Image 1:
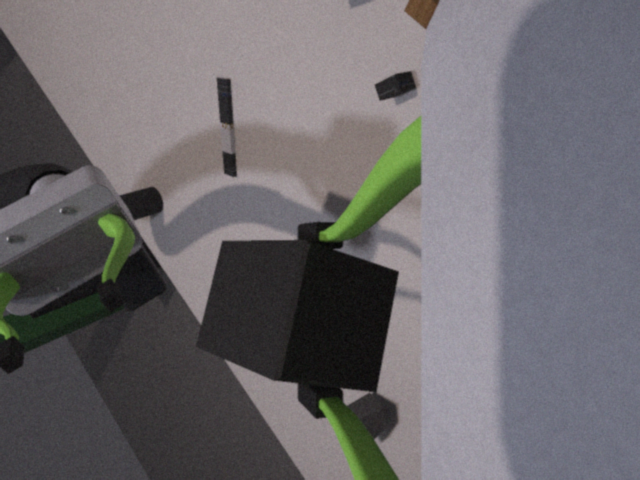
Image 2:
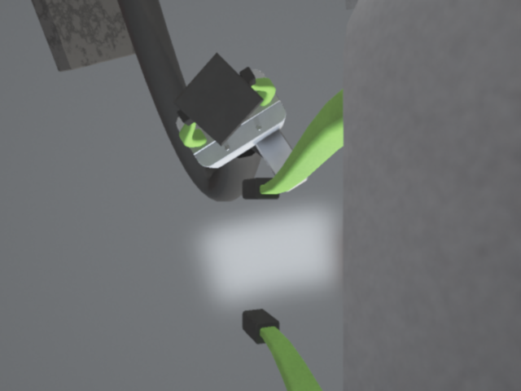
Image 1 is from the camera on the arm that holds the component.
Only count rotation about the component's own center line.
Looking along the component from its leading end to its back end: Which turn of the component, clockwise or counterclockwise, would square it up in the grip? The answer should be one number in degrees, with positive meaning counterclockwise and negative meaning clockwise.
-15.2

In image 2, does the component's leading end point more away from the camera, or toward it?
toward
